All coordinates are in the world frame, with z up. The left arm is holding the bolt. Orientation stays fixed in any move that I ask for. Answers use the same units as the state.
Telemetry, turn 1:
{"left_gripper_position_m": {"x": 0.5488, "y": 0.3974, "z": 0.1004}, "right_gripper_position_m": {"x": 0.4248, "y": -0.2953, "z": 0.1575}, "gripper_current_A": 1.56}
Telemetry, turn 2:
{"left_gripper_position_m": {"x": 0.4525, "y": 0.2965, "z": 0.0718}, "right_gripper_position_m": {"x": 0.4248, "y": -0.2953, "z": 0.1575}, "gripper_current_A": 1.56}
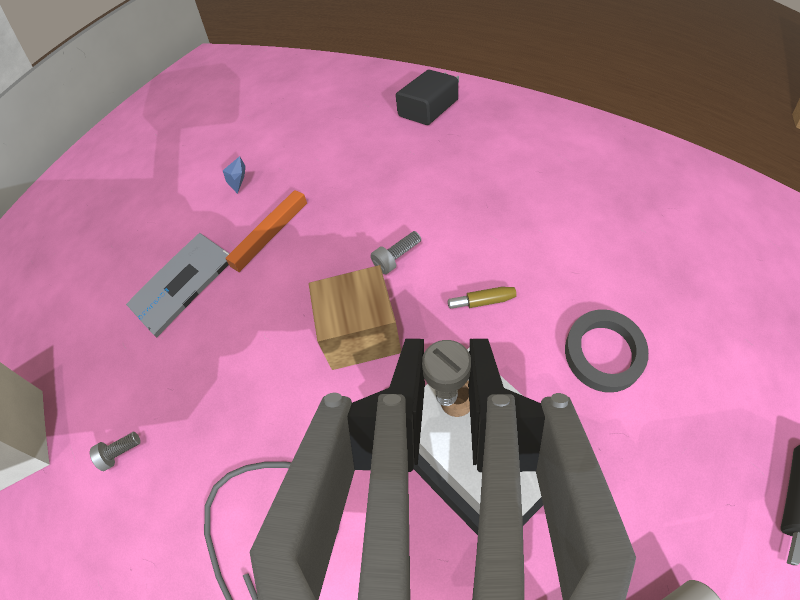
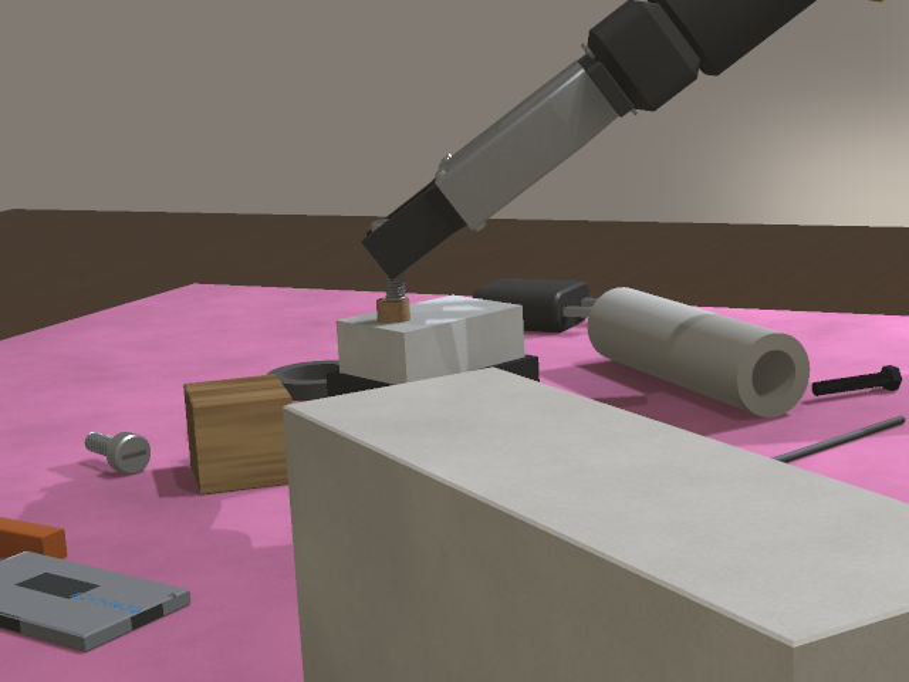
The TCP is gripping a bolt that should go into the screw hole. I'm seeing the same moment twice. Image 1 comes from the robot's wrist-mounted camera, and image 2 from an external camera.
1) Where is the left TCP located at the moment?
{"x": 0.4525, "y": 0.2965, "z": 0.0718}
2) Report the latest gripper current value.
1.56 A
